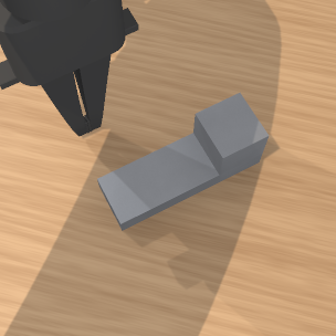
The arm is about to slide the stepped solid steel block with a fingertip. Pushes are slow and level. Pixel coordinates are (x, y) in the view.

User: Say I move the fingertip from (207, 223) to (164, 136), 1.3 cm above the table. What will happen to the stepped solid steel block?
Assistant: It slides, and turns clockwise by about 40° (seen from above).

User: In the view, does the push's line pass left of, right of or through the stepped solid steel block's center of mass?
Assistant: Left of it

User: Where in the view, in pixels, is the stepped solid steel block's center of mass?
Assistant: (197, 157)

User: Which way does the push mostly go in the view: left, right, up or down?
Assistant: up
